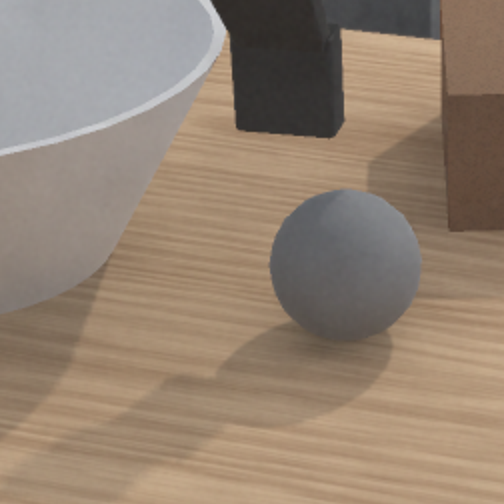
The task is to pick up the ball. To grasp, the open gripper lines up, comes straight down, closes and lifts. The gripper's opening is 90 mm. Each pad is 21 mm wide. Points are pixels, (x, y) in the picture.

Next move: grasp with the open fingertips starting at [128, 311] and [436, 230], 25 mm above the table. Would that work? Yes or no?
Yes
